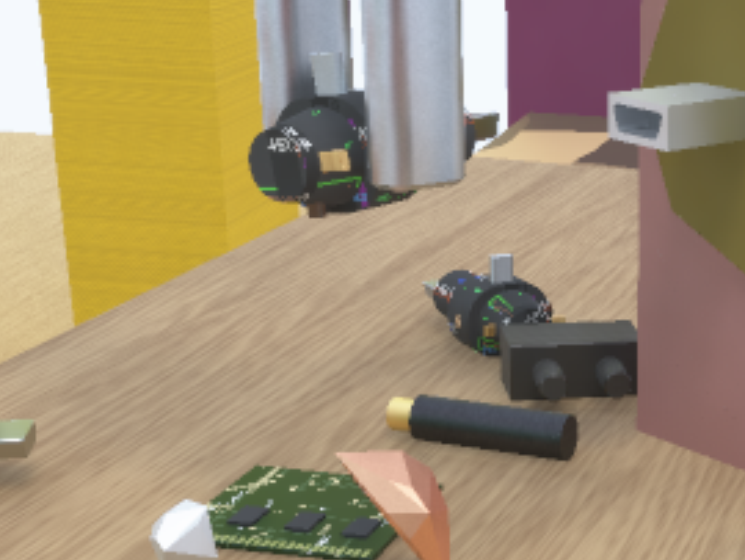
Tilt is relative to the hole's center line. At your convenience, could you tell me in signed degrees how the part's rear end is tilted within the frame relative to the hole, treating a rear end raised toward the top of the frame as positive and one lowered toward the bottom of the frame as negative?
-3°
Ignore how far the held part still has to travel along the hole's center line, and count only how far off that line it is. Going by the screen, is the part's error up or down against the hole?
The error is up on the screen.
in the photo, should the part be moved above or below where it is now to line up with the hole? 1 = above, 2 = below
2
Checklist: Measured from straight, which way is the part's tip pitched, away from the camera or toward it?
The tip is pitched 10° away from the camera.
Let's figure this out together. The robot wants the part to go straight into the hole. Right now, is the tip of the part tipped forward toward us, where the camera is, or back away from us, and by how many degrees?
Back away from us, 10 degrees.
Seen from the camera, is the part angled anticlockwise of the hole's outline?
Yes
